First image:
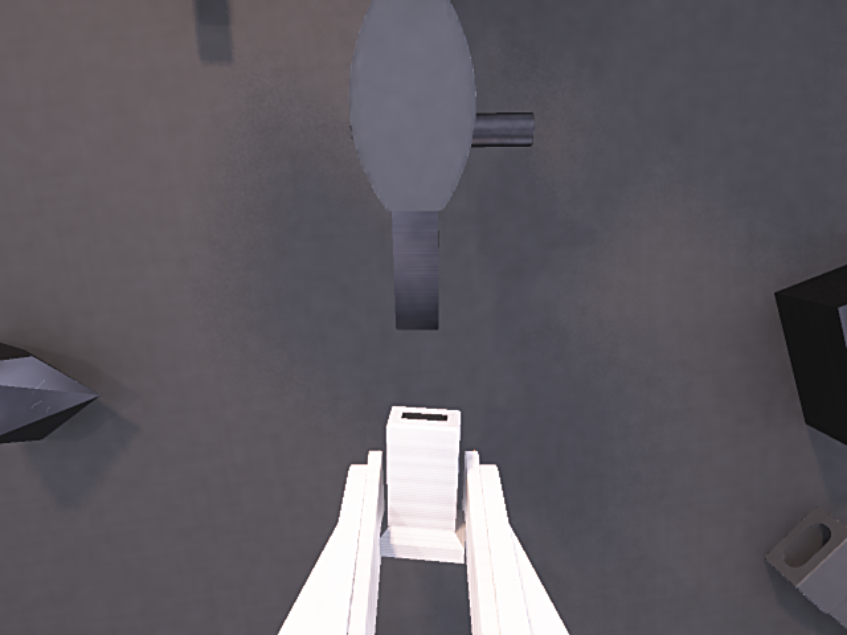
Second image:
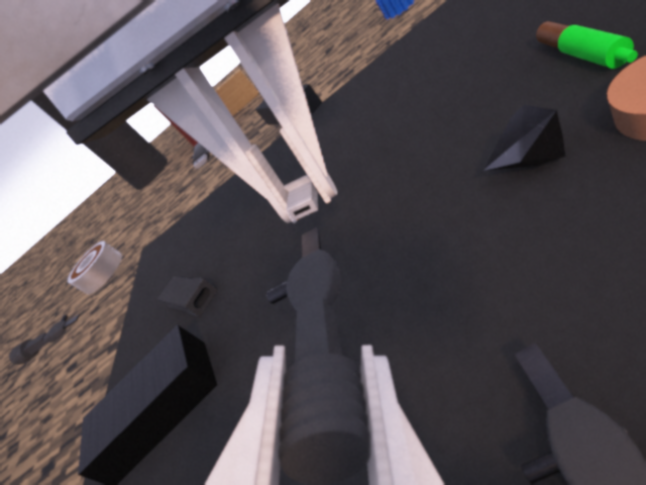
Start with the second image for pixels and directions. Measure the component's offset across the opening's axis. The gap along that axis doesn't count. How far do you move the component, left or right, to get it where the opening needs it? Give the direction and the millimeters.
3.1 mm left

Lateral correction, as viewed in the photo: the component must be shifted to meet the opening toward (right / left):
Left

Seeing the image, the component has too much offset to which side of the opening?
The right

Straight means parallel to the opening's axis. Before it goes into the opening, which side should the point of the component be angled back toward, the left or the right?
It should be angled back toward the right.

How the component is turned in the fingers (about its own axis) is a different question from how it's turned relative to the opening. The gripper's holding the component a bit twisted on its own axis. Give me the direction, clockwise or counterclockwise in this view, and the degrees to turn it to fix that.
Clockwise, 30°

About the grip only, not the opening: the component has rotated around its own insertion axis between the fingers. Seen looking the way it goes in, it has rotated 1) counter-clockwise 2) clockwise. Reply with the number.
1

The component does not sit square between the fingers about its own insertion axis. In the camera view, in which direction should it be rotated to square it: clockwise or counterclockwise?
Clockwise

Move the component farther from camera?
No

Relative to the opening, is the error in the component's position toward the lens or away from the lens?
Away from the lens

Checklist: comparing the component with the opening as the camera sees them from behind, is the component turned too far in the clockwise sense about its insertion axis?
No

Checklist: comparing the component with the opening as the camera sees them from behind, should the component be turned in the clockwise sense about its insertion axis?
Yes
